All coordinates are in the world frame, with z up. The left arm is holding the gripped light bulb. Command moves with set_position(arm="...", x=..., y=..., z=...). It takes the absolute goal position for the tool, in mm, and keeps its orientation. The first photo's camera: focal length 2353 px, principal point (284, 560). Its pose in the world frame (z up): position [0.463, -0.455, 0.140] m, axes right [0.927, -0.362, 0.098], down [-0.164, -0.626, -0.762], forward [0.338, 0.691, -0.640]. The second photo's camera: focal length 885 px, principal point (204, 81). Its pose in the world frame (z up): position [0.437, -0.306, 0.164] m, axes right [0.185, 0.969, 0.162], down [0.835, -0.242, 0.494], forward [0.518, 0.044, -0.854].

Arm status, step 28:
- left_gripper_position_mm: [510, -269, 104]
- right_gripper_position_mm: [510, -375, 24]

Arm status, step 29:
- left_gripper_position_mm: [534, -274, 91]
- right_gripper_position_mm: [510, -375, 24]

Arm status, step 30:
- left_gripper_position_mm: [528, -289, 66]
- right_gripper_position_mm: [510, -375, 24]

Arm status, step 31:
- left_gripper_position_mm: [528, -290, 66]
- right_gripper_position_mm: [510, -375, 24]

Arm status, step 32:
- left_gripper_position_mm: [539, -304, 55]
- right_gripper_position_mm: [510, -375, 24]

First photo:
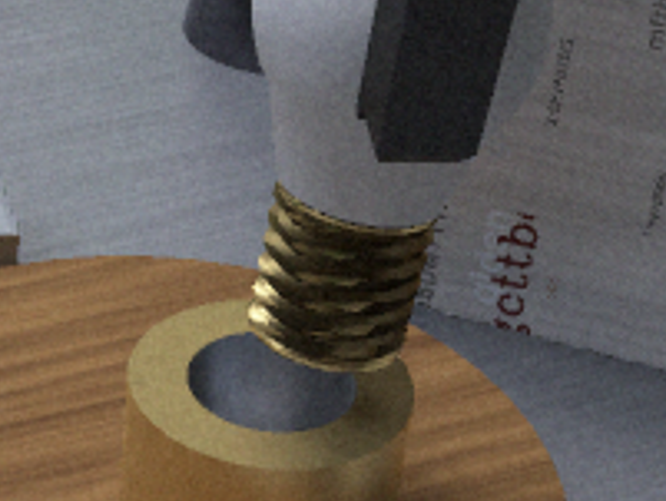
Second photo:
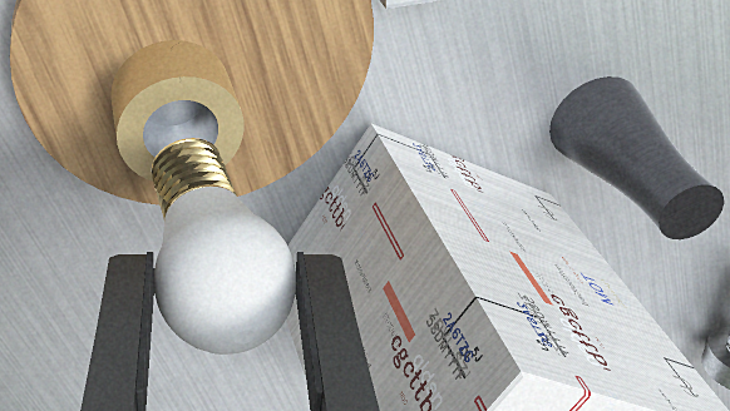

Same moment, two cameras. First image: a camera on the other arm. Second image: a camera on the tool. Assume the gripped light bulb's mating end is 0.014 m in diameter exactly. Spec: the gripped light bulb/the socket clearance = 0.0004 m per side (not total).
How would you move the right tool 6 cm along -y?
set_position(arm="right", x=510, y=-435, z=24)
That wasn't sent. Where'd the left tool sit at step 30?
[528, -289, 66]
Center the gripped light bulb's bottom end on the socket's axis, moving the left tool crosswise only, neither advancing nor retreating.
set_position(arm="left", x=535, y=-303, z=55)
